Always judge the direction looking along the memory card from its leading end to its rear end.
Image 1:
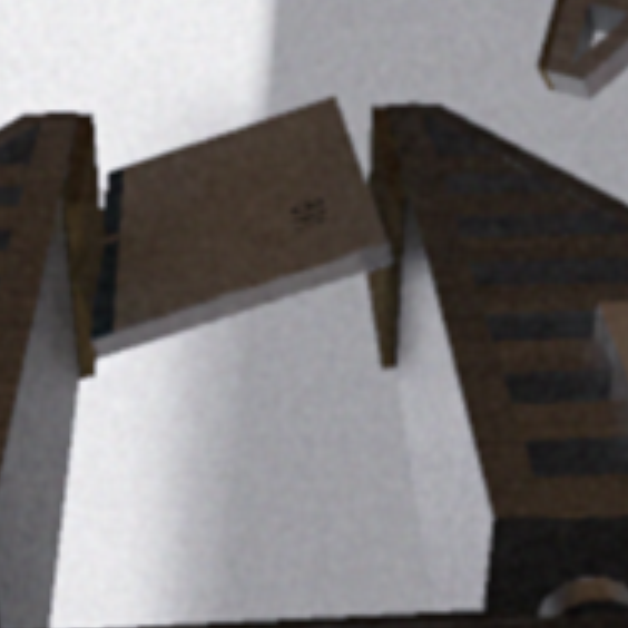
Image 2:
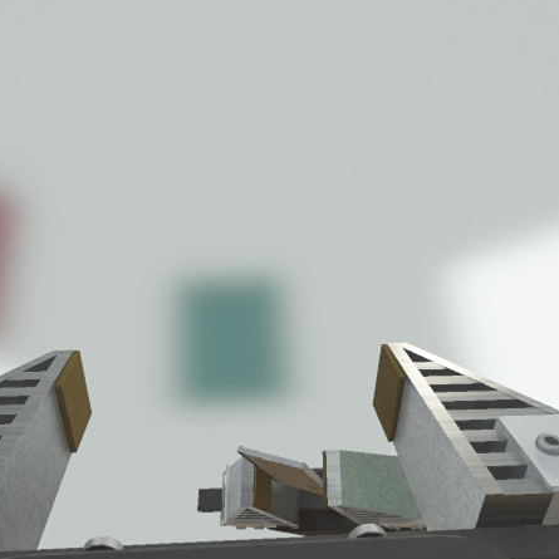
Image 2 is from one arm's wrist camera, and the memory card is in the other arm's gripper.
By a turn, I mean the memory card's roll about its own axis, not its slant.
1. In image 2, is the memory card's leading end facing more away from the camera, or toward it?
Toward

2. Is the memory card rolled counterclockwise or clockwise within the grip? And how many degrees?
17° clockwise
